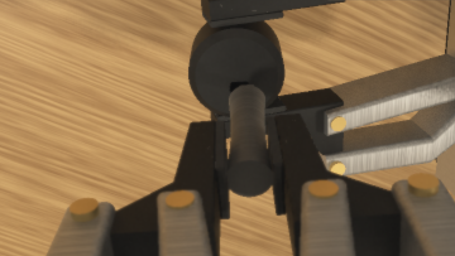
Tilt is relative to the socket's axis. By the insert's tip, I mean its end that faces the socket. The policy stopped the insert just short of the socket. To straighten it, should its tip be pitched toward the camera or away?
Its tip should be pitched toward the camera.
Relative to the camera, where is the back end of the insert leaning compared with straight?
Toward the camera
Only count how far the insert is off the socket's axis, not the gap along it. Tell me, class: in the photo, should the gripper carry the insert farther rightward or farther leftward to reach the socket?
It should carry it farther leftward.
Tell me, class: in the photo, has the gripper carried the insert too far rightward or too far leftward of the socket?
It has carried it too far rightward.
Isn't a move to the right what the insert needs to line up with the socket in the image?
No
